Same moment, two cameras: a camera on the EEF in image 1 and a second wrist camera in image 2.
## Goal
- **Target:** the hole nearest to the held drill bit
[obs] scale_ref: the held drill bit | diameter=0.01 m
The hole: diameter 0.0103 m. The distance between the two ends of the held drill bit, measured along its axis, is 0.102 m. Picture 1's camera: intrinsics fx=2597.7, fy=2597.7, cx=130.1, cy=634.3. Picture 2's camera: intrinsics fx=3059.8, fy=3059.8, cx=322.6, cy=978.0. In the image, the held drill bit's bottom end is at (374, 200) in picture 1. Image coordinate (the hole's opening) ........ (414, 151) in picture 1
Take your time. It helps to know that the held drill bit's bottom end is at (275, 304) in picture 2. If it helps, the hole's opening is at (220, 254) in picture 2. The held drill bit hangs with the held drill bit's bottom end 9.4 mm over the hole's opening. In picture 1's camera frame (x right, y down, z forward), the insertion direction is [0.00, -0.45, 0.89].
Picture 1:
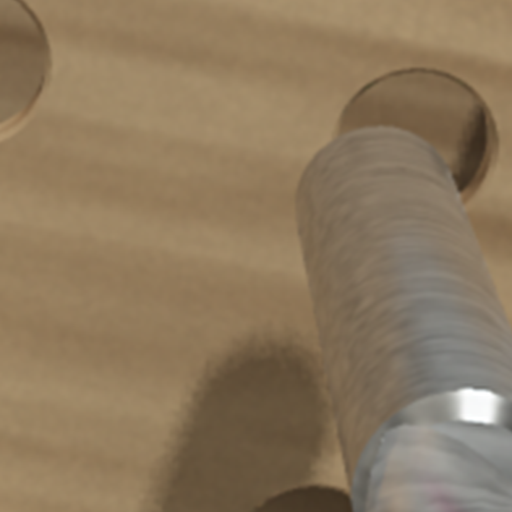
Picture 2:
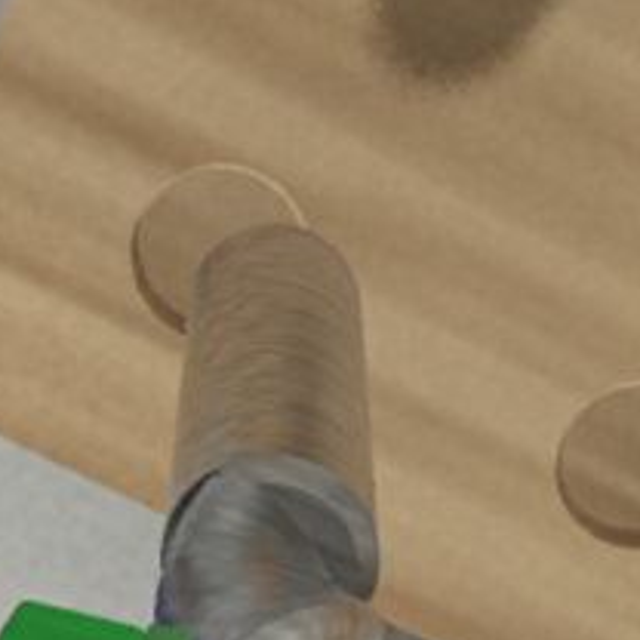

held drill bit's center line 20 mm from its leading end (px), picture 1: (405, 310)
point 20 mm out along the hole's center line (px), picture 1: (449, 249)
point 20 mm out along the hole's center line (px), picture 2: (212, 343)
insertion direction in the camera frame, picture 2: [-0.01, -0.46, 0.89]
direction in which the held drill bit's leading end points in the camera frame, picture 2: [-0.01, -0.46, 0.89]
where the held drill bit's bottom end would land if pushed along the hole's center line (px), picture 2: (276, 264)
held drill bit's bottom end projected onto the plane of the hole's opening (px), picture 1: (361, 156)
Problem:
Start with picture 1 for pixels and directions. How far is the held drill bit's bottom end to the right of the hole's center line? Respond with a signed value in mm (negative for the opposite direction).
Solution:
-3
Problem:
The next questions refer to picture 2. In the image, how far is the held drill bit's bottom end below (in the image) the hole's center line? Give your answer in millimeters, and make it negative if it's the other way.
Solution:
1
